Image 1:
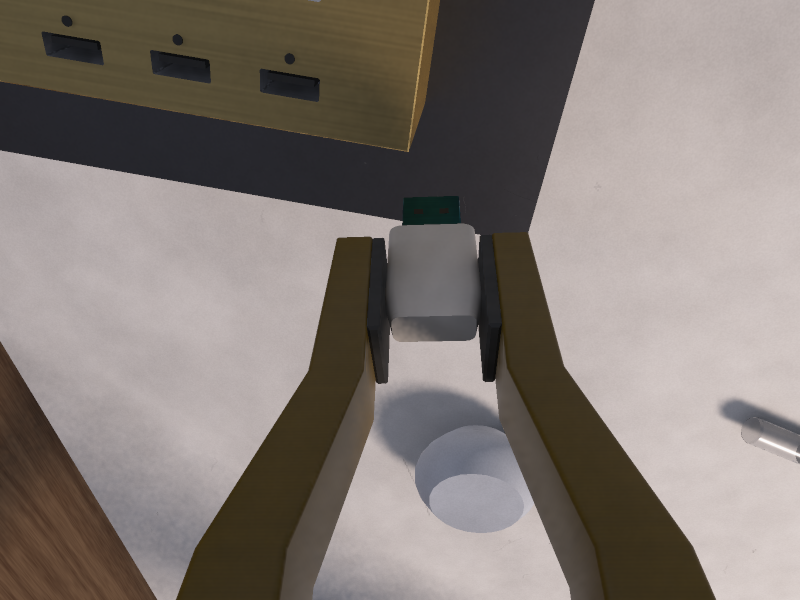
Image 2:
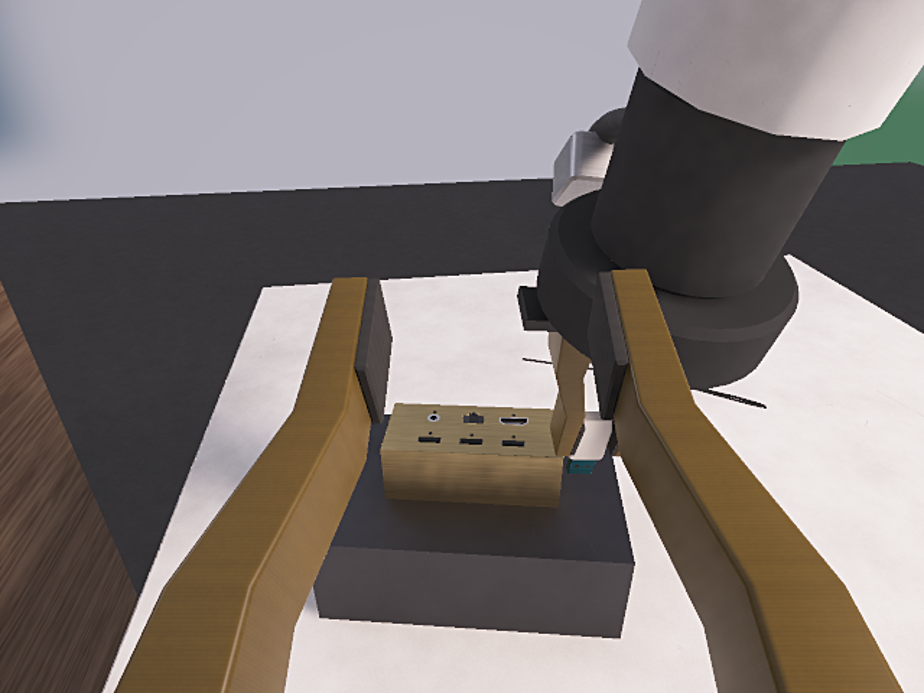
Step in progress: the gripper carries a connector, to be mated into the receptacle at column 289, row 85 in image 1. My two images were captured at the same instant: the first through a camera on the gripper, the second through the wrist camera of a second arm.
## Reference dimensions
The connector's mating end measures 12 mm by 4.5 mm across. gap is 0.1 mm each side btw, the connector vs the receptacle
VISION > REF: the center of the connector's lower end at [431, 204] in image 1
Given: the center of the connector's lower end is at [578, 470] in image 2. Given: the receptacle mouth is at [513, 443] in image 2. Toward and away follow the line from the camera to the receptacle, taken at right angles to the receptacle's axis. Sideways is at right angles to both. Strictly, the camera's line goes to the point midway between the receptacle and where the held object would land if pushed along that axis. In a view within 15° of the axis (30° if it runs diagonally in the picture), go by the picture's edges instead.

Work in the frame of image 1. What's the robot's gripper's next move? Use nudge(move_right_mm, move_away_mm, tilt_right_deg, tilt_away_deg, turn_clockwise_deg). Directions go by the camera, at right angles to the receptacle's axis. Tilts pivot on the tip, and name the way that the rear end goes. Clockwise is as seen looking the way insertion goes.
nudge(-37.0, -7.4, -9, -4, 10)
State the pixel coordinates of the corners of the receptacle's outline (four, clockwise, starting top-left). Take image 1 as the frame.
[259, 68], [319, 78], [319, 102], [260, 92]
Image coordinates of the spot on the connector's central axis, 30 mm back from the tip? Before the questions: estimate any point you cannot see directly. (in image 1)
[433, 298]
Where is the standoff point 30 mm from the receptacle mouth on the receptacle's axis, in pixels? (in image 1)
[236, 137]
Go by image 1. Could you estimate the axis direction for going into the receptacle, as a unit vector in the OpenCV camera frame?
[0.12, -0.58, 0.81]
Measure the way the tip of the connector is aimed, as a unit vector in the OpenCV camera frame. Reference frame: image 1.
[0.02, -0.69, 0.72]
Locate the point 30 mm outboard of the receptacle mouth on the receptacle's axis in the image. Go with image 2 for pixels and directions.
[515, 396]
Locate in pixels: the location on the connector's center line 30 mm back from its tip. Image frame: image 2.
[592, 427]
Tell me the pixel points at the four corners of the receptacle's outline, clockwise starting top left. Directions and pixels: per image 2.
[502, 440], [525, 441], [525, 446], [501, 445]
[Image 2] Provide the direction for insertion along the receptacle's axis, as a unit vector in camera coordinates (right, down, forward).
[0.01, 0.87, 0.50]
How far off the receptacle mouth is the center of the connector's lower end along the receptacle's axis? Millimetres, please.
1 mm
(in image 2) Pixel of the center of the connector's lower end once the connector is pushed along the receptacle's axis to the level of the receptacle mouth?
[578, 472]
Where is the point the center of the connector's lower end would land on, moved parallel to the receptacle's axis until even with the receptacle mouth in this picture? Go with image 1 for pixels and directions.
[431, 202]
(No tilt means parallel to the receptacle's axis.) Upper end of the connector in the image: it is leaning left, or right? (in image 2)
right
